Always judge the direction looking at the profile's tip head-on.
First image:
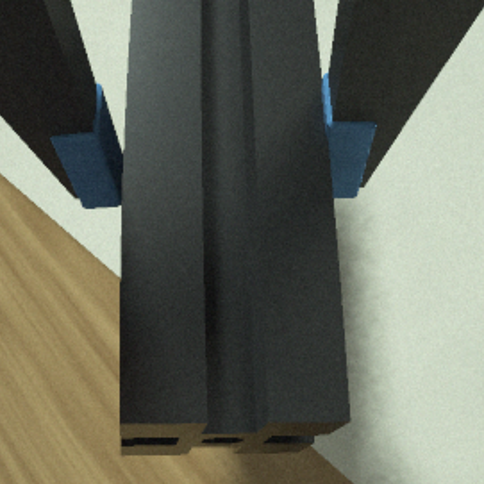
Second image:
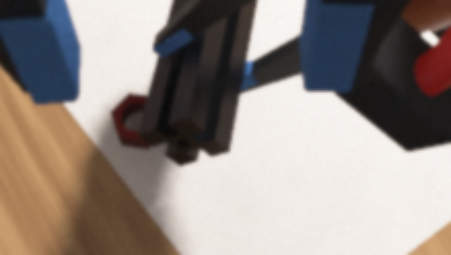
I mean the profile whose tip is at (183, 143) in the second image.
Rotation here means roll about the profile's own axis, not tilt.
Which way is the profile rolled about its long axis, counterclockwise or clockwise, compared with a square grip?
Clockwise
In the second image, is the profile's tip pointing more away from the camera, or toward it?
Toward
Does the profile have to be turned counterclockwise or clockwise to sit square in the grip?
Counterclockwise
